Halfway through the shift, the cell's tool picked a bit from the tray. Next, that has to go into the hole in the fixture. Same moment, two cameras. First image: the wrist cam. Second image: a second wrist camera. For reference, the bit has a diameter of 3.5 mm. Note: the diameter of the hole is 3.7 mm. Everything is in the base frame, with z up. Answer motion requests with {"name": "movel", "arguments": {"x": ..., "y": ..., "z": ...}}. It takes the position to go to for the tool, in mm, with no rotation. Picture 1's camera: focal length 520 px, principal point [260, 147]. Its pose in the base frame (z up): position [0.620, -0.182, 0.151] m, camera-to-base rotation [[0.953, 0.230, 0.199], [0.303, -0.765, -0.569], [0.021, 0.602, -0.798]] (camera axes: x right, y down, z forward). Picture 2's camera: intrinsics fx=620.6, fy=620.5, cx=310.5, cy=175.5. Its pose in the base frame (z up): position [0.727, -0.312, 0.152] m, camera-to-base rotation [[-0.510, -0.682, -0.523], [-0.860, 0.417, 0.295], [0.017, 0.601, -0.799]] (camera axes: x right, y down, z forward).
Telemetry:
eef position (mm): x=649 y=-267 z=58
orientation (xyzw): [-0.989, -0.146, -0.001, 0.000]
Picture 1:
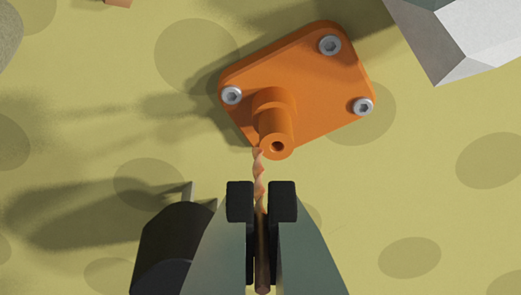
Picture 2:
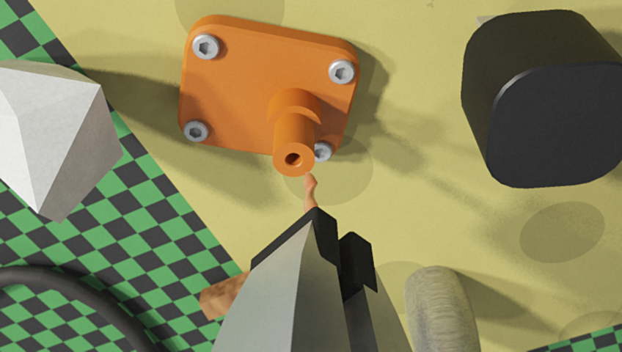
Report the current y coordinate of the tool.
-267
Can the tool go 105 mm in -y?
{"name": "movel", "arguments": {"x": 649, "y": -372, "z": 58}}
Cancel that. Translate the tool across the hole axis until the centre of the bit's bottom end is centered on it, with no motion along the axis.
{"name": "movel", "arguments": {"x": 654, "y": -266, "z": 58}}
